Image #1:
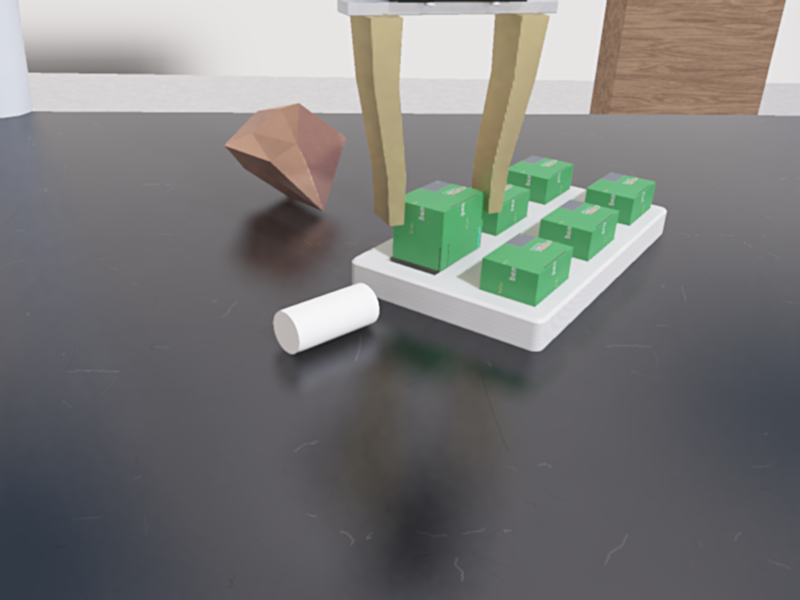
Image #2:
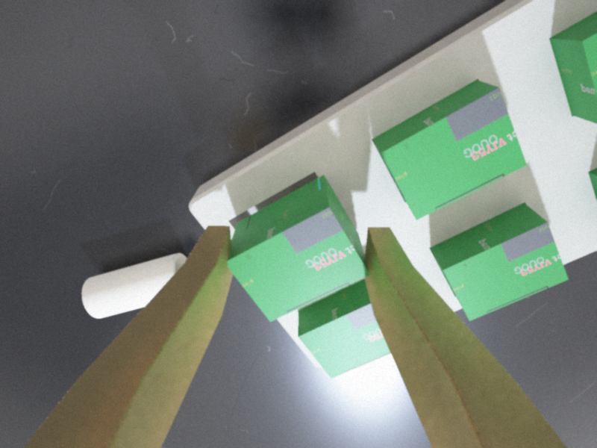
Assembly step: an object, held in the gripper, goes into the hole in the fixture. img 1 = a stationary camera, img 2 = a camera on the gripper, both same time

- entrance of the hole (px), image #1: (431, 255)
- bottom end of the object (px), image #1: (437, 252)
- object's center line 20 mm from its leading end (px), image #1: (439, 216)
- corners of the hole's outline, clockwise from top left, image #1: (385, 260), (427, 236), (475, 250), (434, 275)
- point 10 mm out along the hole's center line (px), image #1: (432, 237)
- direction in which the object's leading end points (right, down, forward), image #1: [-0.04, 0.90, 0.44]
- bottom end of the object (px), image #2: (298, 227)
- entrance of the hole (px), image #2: (289, 225)
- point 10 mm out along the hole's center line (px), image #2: (289, 237)
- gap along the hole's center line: 1.4 mm
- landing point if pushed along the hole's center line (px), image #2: (298, 226)
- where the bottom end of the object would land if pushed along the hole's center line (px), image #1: (437, 254)
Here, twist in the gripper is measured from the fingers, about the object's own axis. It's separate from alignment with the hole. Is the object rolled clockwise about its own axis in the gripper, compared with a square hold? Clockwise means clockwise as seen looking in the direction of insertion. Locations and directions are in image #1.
no
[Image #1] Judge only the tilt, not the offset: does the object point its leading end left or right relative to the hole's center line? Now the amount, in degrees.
0 degrees
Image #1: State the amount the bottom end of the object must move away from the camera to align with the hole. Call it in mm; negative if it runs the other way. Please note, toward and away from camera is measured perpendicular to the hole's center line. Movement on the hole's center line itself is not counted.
-1.4
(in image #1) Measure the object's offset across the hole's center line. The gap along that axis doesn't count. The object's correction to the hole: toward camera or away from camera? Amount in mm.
Toward camera, 1.4 mm.
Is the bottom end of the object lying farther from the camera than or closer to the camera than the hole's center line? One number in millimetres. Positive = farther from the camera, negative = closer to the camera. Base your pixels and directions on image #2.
0.2
